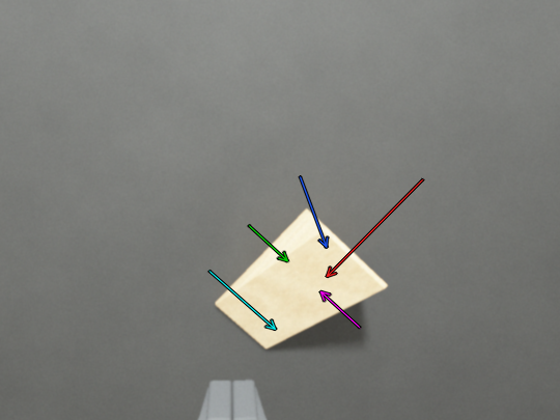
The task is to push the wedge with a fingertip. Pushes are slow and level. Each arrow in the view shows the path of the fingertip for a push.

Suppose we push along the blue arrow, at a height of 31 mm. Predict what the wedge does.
It slides, and turns clockwise by about 15° (seen from above).
